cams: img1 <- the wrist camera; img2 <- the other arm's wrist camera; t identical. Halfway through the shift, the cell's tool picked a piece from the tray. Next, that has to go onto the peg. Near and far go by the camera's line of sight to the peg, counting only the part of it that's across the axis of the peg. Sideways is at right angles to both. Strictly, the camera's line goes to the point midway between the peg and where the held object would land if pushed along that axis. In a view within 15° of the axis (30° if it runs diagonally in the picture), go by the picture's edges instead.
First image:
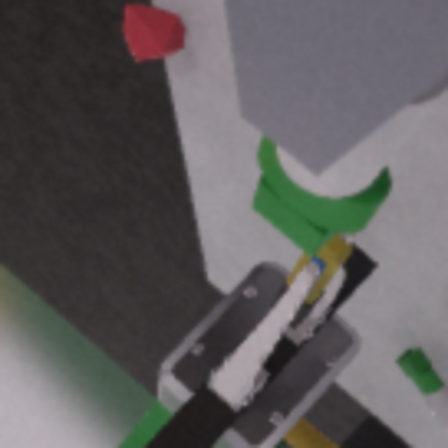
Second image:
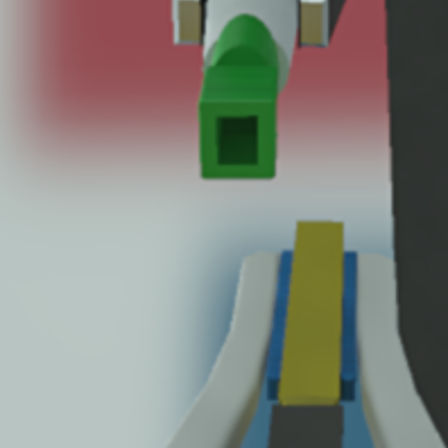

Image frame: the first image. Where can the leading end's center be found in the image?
[302, 210]
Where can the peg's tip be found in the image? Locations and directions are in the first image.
[332, 242]
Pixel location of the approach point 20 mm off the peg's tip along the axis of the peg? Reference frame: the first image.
[349, 215]
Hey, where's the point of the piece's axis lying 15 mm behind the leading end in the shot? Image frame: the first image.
[313, 184]
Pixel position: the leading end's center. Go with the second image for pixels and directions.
[237, 140]
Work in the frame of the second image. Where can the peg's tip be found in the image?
[320, 243]
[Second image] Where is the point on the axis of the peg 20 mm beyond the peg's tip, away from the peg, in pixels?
[324, 177]
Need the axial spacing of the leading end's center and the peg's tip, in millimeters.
43.3 mm
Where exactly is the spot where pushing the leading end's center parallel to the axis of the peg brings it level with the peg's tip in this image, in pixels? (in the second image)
[207, 273]
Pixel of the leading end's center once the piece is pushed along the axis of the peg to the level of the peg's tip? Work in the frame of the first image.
[272, 271]
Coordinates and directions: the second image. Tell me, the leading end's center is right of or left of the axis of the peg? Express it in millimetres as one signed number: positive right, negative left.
-17.3
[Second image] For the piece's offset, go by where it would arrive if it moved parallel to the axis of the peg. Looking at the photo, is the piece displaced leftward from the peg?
Yes
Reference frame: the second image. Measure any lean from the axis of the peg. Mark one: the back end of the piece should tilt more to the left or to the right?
right
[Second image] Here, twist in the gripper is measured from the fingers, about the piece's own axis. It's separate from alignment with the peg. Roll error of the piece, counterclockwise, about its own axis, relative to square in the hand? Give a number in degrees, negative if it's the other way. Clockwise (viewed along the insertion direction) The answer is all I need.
0
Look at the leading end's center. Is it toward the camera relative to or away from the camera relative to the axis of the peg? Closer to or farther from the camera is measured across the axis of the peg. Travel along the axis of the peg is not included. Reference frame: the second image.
away
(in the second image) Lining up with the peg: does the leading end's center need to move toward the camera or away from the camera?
toward
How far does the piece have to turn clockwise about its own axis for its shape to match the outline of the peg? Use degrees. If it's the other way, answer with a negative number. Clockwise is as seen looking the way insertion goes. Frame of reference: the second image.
0
